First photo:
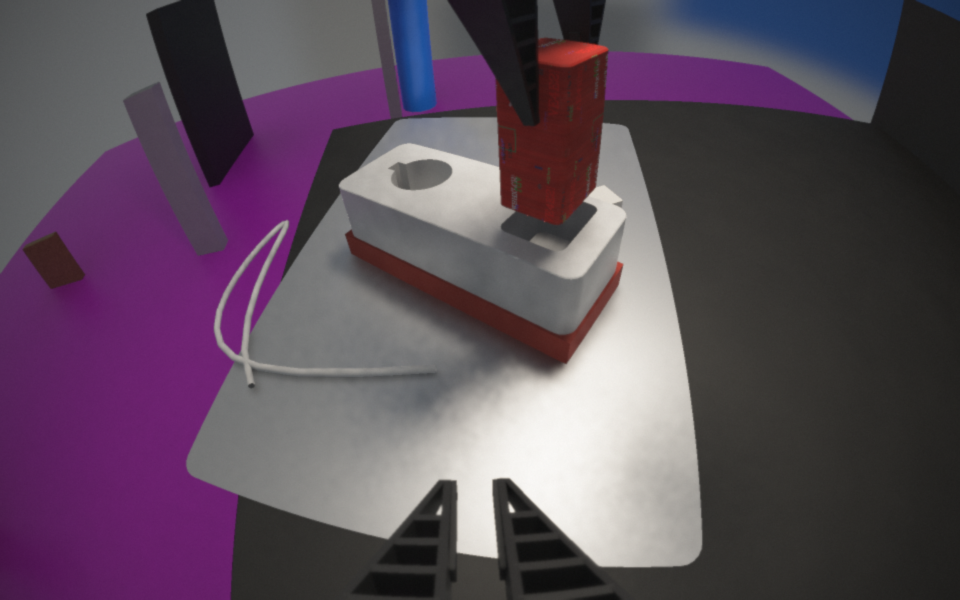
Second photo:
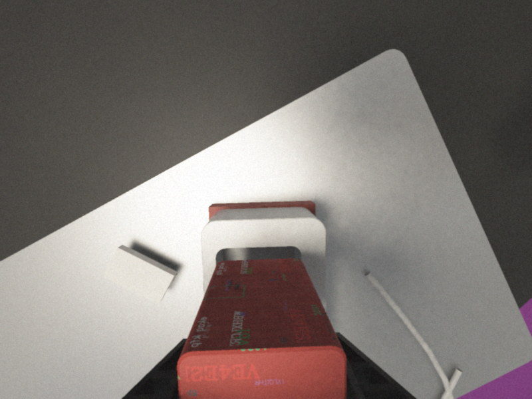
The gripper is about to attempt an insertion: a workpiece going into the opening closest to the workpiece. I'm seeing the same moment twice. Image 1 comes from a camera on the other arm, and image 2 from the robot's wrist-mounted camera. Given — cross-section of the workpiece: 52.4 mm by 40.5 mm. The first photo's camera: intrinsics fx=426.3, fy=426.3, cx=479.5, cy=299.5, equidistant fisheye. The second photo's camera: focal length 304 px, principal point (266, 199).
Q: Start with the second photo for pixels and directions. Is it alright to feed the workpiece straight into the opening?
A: Yes. It's lined up and straight, so guide it straight in.
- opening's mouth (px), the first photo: (550, 217)
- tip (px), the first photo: (550, 195)
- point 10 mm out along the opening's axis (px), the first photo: (551, 203)
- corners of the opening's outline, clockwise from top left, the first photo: (496, 228), (542, 187), (600, 207), (561, 254)
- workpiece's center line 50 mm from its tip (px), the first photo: (552, 117)
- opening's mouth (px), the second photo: (259, 279)
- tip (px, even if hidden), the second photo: (260, 291)
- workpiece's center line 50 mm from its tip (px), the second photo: (261, 340)
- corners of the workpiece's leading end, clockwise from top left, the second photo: (216, 261), (302, 258), (302, 320), (219, 323)
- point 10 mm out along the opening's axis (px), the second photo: (259, 285)
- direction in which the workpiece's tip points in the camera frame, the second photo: [-0.03, -0.12, 0.99]
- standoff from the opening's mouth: 16.2 mm
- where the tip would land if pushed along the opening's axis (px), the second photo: (260, 281)
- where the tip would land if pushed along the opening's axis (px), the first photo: (548, 217)
